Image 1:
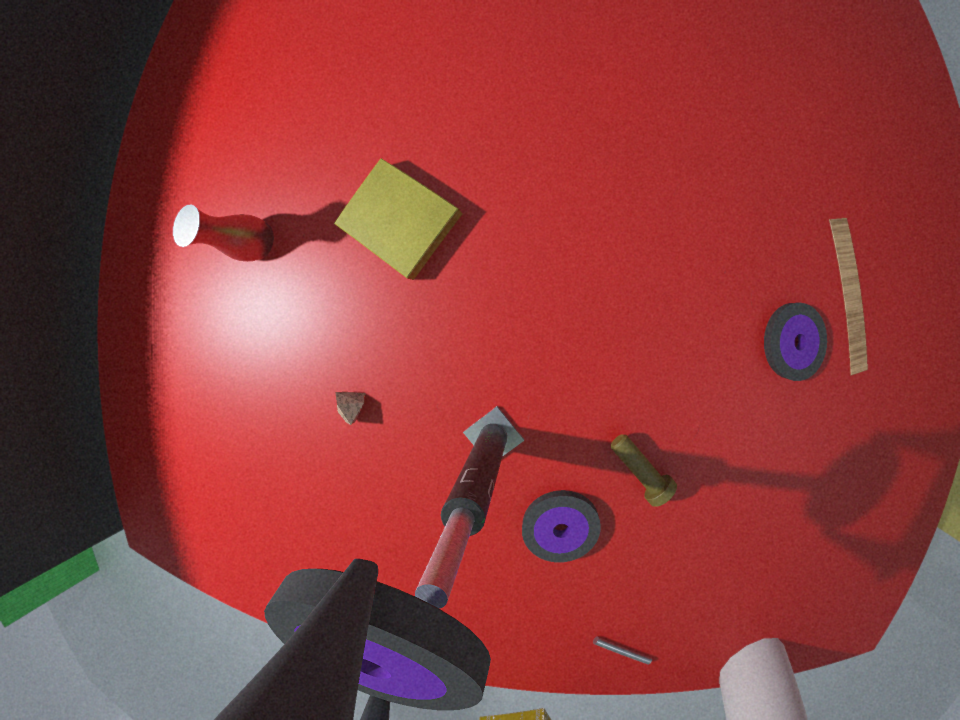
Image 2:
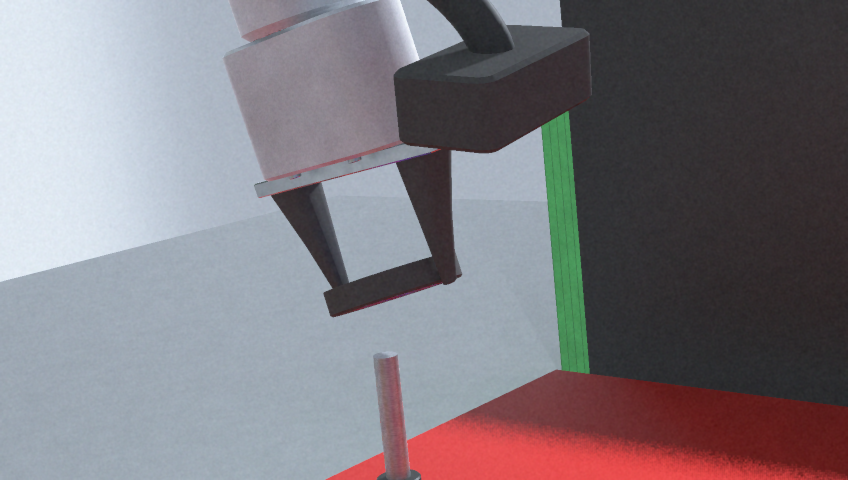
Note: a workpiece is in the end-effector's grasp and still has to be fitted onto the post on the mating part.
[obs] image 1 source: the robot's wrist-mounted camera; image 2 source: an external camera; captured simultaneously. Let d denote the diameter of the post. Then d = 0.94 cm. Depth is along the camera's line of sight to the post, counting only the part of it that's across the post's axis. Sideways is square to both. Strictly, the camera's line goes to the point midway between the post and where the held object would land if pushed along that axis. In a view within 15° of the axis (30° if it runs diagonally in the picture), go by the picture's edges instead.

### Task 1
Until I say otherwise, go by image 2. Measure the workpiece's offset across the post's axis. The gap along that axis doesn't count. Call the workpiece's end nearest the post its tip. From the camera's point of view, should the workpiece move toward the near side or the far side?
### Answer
Toward the near side.

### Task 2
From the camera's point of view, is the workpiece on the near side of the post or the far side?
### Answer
The far side.

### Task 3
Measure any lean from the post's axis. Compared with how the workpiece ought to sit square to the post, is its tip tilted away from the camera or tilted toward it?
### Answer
Toward it

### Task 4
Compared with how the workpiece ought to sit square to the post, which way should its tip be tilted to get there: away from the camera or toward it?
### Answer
Away from the camera

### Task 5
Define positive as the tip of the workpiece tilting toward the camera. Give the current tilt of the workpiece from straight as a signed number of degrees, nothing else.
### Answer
14

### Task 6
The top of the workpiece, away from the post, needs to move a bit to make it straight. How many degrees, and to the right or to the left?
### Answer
11° to the right

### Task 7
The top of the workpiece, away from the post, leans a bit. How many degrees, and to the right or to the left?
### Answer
11° to the left

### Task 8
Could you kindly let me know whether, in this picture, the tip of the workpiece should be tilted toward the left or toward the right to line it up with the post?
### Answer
The tip should be tilted toward the left.

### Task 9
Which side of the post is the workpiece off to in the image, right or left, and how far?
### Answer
Right, 7 mm

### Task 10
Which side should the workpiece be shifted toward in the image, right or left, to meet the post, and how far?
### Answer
Left, 7 mm

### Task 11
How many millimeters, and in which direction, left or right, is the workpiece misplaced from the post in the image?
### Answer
7 mm, right
